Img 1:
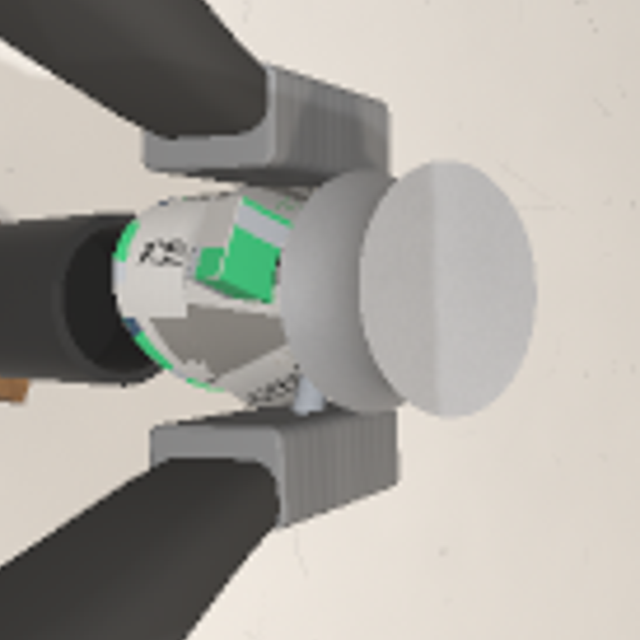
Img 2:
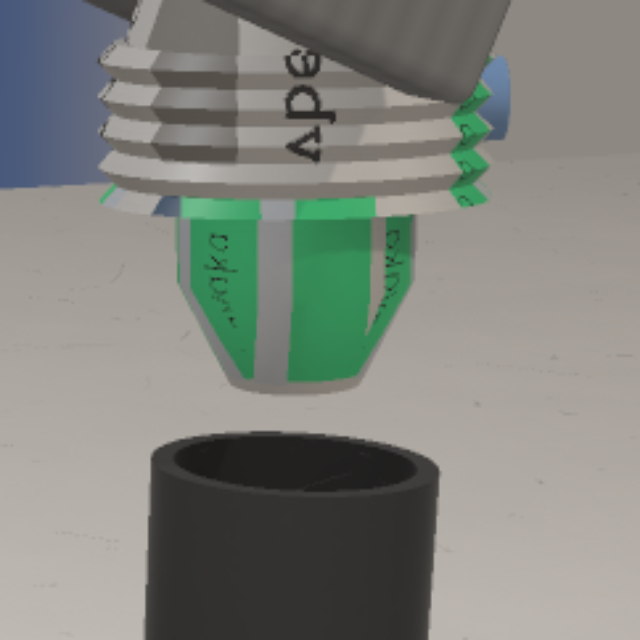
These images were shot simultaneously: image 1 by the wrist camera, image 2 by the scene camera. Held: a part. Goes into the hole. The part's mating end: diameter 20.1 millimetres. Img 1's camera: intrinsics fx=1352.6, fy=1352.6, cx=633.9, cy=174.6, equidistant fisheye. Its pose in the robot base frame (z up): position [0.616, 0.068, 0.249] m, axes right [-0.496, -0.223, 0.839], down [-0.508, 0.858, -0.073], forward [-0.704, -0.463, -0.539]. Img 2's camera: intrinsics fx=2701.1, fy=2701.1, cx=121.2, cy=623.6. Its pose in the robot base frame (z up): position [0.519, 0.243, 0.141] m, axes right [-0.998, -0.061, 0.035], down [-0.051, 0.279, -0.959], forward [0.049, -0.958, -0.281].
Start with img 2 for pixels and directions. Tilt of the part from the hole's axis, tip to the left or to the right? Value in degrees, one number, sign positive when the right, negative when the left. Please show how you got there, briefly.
Tip at (295, 381)
20 mm back along its center line: (296, 144)
If it were straight, that would be at (307, 144)
The difference has a component of 11.5 px to the left
At about 12.07 px/mm, that's 11.5 / 12.07 = 1.0 mm
Its tail end leans asin(1.0 / 20) = 3° that way, so its tip points to the right
=> 3

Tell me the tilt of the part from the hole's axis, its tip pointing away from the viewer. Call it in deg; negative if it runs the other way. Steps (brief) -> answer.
If it were straight, the part would be seen about 79° from end-on
It's seen about 78° from end-on
Its tail end leans 79 - 78 = 1° toward the viewer, so its tip points away from the viewer
=> 1

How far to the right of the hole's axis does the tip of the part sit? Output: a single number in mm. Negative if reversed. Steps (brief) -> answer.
Tip at (295, 381), hole at (295, 462)
Gap along the axis ≈ 7.1 mm
Pushed straight in, it lands at (290, 462)
Its miss has a component of 4.4 px to the left
Scale that way ≈ 11.66 px/mm
Offset = 4.4 / 11.66 = 0.4 mm
=> -0.4

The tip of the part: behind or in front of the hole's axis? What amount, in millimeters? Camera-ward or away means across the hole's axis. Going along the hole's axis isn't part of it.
0.0 mm

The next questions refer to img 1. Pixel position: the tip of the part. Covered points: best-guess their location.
(150, 297)

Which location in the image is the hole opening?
(123, 299)

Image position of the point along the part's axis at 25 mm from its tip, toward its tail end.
(261, 294)

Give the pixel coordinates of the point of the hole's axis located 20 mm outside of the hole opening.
(210, 297)

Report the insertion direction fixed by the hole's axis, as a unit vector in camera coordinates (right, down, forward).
[-0.84, 0.07, 0.54]

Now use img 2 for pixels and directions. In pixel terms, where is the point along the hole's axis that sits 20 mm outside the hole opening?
(307, 229)

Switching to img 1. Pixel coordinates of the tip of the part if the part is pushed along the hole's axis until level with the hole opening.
(121, 298)
